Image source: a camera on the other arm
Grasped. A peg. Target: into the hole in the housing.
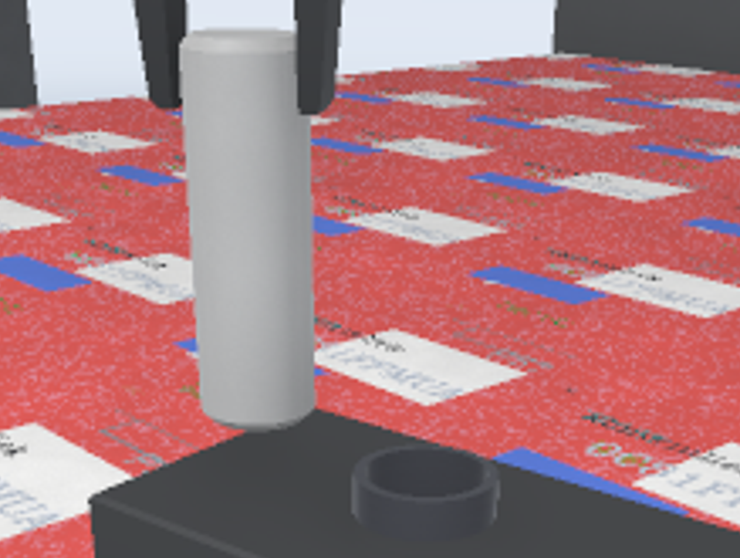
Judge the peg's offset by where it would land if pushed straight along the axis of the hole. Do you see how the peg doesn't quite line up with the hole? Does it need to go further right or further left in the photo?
It needs to go further right.

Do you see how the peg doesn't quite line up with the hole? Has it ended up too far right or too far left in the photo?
It's ended up too far left.

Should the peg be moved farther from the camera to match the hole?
No
